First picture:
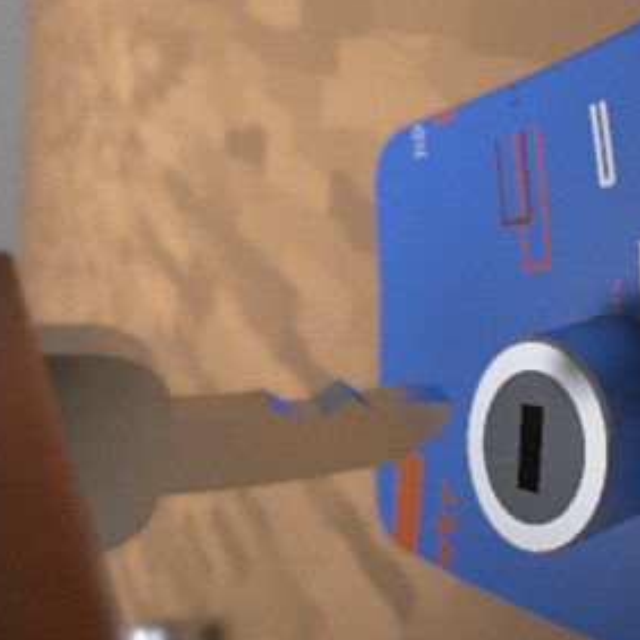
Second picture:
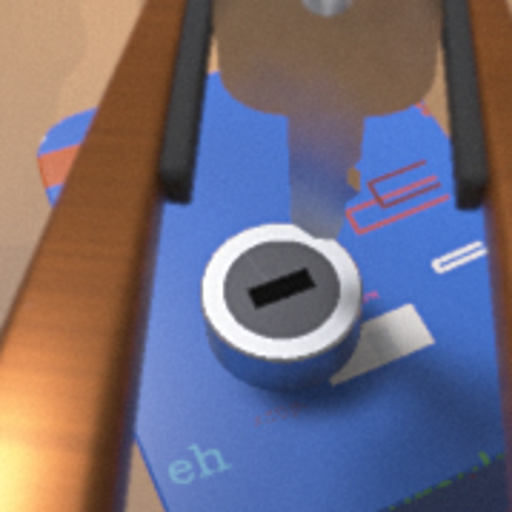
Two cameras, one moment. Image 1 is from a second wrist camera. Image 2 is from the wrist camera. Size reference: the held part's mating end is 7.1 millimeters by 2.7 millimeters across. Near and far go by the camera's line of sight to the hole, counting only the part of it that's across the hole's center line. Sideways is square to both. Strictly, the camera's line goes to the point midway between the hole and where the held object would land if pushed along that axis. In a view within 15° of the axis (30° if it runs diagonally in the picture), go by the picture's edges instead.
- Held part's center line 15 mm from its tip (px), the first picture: x=252, y=438
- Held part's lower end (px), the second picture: x=326, y=229
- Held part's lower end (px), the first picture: x=442, y=405
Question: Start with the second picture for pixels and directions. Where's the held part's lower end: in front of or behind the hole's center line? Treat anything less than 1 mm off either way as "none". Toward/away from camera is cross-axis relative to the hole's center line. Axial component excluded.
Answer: Behind
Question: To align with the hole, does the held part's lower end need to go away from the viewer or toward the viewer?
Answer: Toward
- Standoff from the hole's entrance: 8.6 mm
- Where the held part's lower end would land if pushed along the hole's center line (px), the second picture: x=325, y=268
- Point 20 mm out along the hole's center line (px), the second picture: x=276, y=191
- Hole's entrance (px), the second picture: x=281, y=288
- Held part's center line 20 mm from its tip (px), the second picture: x=326, y=111
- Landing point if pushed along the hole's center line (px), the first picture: x=529, y=381
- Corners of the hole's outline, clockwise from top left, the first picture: x=521, y=403, x=544, y=406, x=539, y=494, x=517, y=488
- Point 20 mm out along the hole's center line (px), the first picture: x=302, y=508
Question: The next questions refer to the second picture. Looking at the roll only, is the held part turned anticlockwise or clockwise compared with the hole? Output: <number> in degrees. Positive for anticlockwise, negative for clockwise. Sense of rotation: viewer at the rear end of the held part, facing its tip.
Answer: -26
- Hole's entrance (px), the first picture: x=530, y=448
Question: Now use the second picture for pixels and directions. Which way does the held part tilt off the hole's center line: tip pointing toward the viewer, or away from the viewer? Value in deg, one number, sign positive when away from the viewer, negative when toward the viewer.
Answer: -1
